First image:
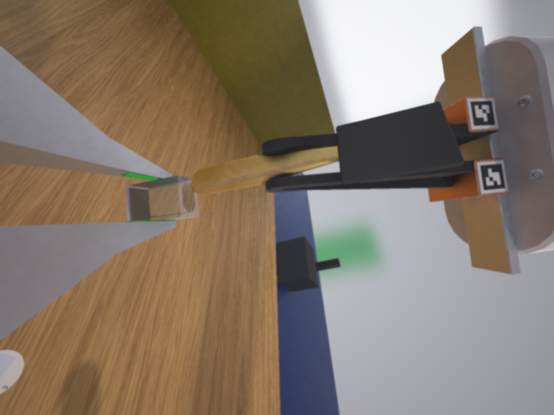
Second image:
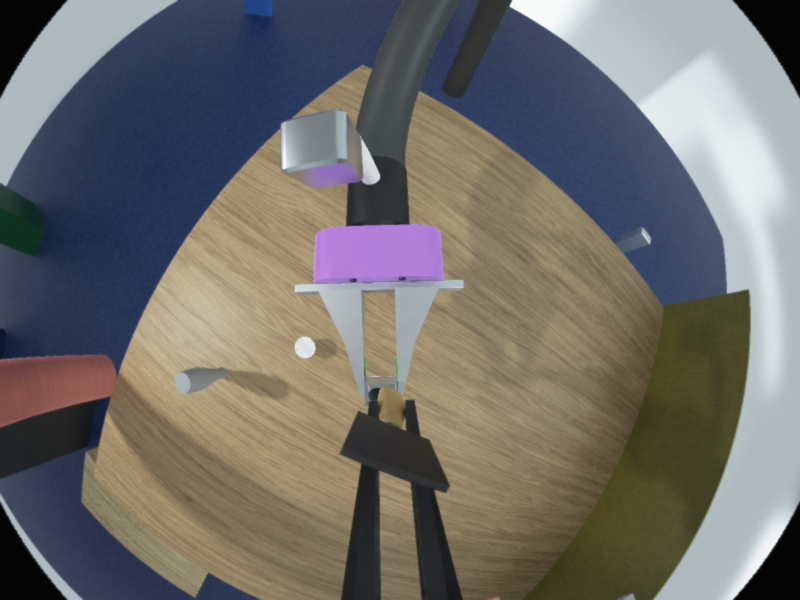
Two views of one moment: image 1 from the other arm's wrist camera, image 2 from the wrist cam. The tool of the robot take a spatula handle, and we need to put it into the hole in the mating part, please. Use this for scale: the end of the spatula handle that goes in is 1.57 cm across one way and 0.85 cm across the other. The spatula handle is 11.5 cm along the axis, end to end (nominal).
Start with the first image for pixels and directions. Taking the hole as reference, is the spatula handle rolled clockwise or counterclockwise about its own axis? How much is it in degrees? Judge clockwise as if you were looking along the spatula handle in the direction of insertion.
26 degrees clockwise

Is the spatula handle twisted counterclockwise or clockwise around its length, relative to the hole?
clockwise

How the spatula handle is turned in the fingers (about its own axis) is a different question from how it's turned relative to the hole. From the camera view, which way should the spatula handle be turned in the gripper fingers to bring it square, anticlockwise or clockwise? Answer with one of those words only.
anticlockwise

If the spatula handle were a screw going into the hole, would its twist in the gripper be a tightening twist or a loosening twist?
It would be a tightening twist of 26 degrees.

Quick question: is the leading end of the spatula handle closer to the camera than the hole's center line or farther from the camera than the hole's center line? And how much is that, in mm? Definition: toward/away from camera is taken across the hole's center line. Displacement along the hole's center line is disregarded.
0.6 mm closer

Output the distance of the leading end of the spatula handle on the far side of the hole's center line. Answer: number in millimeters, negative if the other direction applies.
-0.6

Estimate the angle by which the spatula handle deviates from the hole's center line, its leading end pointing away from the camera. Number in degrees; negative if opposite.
1
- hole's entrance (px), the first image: [188, 197]
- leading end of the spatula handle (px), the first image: [194, 182]
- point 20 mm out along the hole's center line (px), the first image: [219, 191]
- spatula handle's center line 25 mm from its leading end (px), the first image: [234, 174]
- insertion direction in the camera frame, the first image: [-0.94, 0.12, 0.33]
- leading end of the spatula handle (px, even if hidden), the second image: [390, 393]
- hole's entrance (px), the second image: [380, 395]
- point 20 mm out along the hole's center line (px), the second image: [380, 401]
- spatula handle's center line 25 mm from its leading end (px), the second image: [391, 401]
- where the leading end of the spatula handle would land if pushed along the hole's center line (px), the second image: [390, 391]
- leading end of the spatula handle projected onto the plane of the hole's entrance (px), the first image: [185, 184]

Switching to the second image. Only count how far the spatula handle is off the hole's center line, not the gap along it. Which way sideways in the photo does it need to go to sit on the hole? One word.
left

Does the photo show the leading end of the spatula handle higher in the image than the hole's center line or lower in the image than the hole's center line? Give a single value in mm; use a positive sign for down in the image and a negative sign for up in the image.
-2.2
